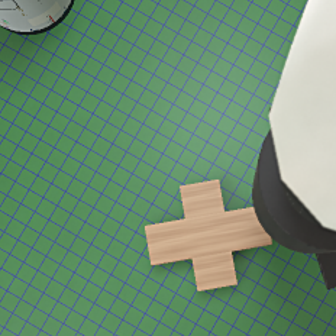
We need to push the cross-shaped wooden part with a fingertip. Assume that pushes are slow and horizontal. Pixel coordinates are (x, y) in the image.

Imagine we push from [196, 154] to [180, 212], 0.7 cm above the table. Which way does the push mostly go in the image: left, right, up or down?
down

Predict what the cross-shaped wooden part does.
It slides, and turns counterclockwise by about 25° (seen from above).
